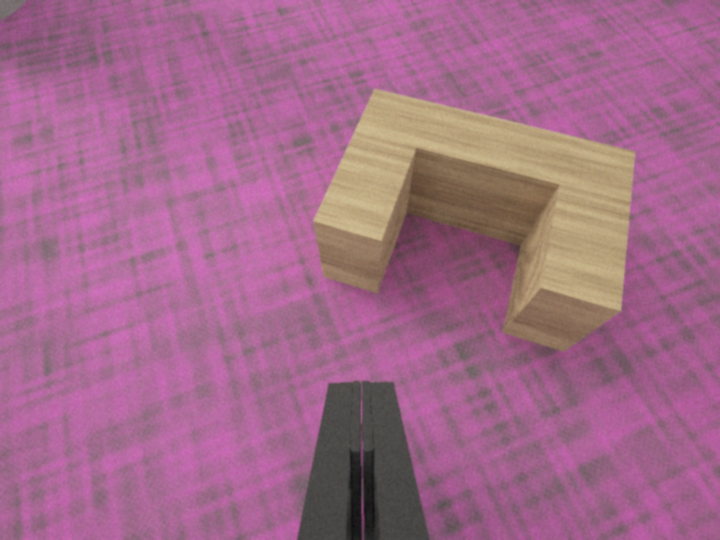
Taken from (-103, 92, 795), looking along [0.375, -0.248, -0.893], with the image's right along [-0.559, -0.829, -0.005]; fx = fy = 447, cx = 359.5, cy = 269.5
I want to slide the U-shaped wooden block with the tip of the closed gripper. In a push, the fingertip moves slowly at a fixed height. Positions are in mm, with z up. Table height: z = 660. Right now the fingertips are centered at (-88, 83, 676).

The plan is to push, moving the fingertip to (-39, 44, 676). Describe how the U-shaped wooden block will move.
It slides, and turns clockwise by about 25° (seen from above).
